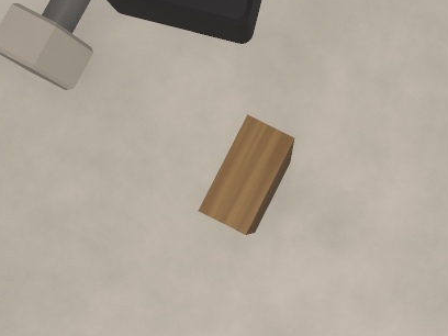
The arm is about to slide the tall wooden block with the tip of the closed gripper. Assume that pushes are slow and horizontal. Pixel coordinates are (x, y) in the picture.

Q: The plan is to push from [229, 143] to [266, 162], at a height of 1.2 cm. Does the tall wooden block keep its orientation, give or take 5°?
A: No.
